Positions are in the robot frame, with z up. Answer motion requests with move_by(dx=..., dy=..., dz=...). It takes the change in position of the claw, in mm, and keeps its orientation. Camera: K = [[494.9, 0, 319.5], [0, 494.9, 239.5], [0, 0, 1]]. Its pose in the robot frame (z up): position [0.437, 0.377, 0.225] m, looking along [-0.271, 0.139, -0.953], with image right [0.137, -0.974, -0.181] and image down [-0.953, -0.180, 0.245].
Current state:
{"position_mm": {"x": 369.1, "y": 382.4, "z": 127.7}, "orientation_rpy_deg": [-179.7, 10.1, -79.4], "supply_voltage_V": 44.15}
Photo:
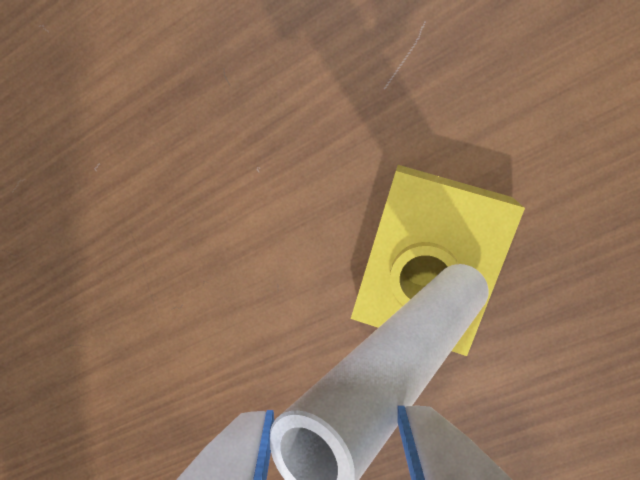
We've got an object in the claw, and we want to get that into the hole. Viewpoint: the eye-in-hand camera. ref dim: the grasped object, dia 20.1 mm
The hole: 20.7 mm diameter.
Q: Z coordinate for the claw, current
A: 127.7 mm
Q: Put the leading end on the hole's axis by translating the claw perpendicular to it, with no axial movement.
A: move_by(dx=-1.0, dy=13.7, dz=0.0)
